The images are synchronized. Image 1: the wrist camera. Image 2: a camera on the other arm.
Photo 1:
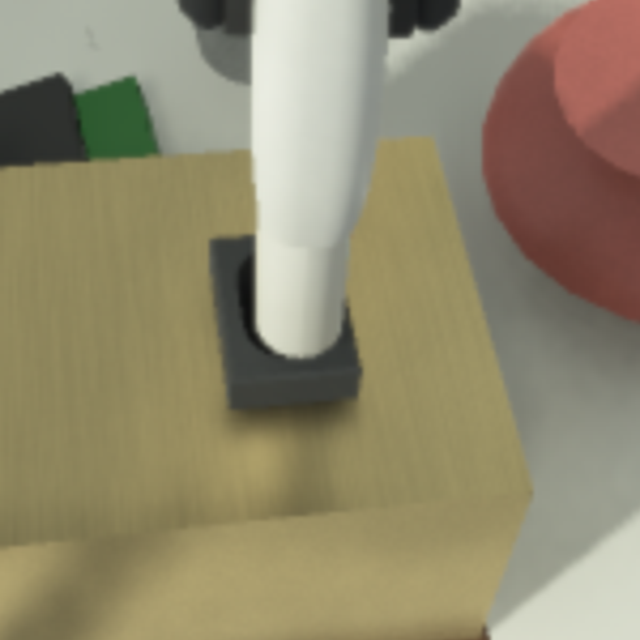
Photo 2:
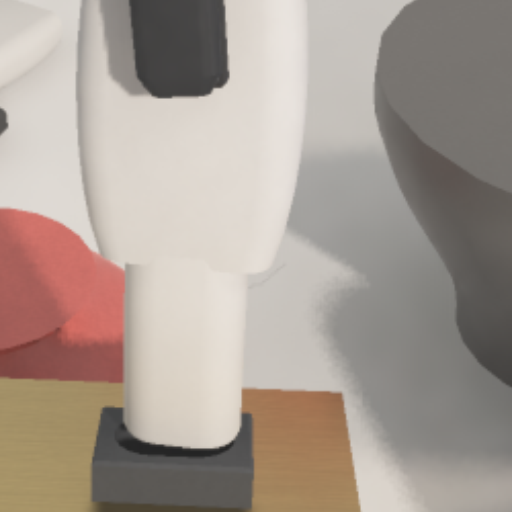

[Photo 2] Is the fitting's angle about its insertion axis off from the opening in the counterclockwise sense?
No.

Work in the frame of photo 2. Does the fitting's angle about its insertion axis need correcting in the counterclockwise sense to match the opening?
Yes.

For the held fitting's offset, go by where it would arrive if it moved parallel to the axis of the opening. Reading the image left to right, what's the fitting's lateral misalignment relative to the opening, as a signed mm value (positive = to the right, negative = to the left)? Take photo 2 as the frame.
+1 mm

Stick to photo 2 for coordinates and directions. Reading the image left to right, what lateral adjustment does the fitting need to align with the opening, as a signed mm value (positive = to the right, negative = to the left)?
-1 mm

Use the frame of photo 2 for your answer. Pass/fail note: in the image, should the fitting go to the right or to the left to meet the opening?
To the left

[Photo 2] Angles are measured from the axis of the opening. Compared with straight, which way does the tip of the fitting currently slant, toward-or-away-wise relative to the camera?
Away from the camera

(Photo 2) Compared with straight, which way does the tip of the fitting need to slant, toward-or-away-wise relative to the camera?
Toward the camera

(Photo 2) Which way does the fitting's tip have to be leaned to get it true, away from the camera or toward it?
Toward

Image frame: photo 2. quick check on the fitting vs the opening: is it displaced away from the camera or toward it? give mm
away from the camera, 1 mm
